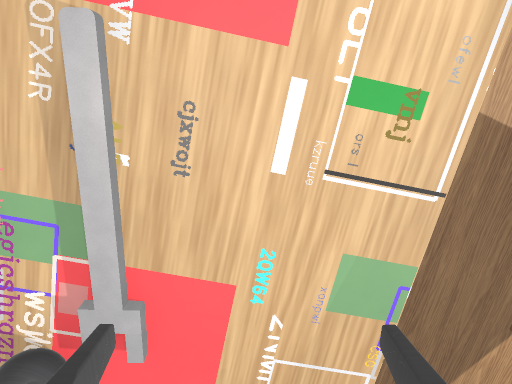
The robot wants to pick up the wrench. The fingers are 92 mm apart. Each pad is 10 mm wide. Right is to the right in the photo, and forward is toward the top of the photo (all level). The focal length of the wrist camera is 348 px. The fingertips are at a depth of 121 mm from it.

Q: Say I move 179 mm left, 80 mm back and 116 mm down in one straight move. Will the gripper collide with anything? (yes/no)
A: no
